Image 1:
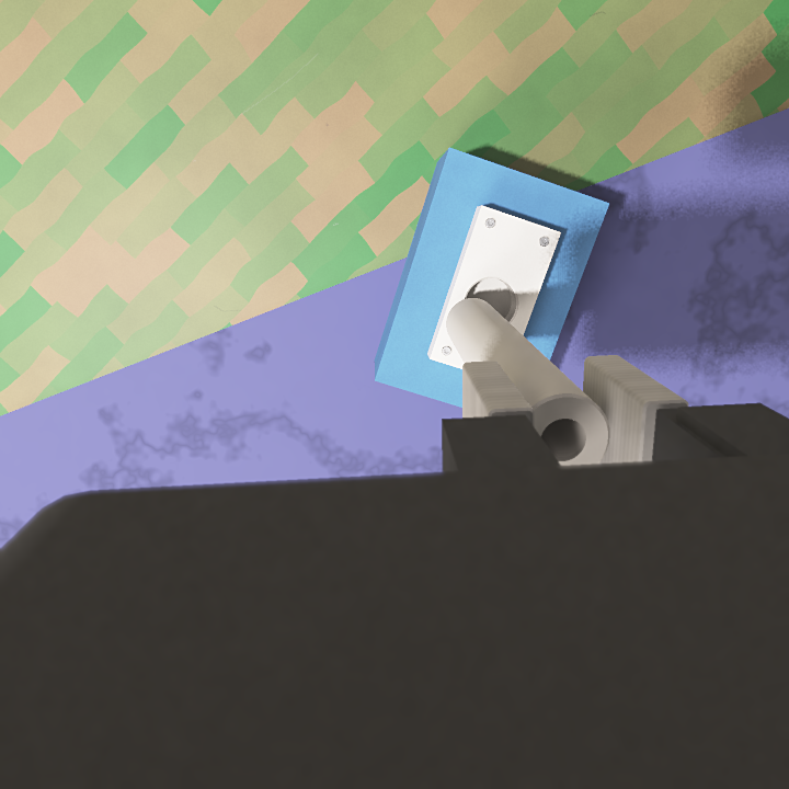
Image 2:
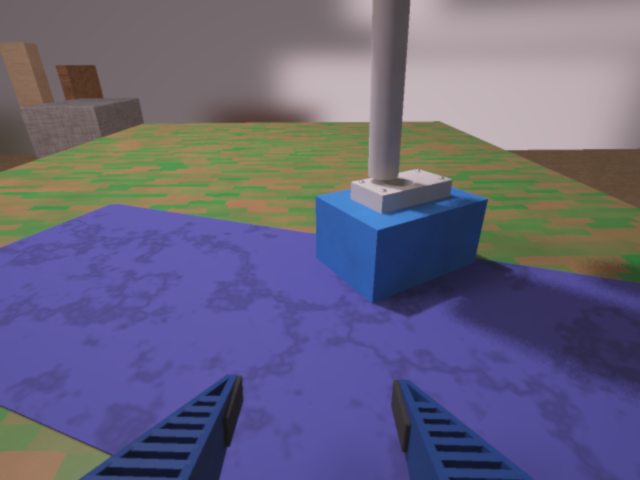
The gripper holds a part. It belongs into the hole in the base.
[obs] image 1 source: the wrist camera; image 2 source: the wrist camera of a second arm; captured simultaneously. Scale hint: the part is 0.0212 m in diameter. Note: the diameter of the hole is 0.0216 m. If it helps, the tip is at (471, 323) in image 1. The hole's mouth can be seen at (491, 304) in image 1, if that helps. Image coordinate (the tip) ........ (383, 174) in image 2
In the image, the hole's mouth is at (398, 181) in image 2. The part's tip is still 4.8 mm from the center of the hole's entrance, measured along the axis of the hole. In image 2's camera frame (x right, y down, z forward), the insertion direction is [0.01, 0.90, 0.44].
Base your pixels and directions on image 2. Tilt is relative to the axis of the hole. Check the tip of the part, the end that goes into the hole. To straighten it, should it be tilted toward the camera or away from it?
Toward the camera

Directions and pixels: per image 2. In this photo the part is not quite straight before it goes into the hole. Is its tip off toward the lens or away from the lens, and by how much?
Away from the lens, 4°

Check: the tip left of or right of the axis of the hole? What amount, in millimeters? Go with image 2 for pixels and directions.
Left, 11.1 mm

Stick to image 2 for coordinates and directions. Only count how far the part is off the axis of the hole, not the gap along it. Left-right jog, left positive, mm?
-11.1 mm

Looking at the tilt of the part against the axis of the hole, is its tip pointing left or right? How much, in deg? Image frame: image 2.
Right, 1 deg
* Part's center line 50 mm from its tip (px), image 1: (494, 352)
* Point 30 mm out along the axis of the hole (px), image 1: (505, 312)
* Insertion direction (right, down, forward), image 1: [-0.03, -0.24, 0.97]
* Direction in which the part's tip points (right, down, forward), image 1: [-0.04, -0.31, 0.95]
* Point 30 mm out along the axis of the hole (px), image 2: (402, 138)
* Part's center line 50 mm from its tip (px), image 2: (386, 99)
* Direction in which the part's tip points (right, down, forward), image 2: [0.04, 0.87, 0.49]
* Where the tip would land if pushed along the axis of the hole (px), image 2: (382, 181)
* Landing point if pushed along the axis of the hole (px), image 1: (470, 322)
